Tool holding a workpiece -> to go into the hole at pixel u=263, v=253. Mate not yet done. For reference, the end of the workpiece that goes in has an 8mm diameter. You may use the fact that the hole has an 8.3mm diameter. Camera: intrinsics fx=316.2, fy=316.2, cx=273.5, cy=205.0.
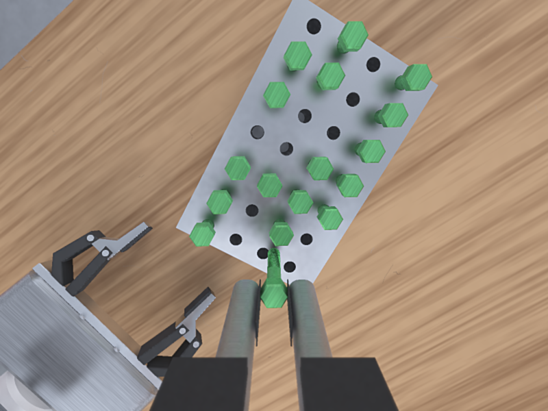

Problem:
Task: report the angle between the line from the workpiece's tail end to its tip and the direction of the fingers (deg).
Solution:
0.0°
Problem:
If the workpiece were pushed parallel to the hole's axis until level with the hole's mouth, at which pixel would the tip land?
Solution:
(273, 251)
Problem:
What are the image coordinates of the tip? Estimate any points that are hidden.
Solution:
(274, 253)
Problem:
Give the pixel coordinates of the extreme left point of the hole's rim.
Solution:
(256, 253)
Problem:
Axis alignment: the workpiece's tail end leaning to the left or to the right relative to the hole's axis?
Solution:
Left
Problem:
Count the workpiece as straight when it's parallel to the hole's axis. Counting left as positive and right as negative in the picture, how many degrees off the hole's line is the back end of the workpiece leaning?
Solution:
2.0°
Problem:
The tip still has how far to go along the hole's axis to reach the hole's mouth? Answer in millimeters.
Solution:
3 mm
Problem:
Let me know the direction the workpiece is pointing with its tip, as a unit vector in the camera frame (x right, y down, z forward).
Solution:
[0.00, -0.23, 0.97]
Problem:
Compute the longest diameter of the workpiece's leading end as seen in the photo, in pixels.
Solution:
12 px
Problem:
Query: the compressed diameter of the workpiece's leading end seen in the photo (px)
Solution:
11 px
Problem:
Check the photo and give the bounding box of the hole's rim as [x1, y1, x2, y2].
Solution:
[256, 247, 269, 259]
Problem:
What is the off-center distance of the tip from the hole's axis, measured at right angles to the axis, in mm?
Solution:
7 mm
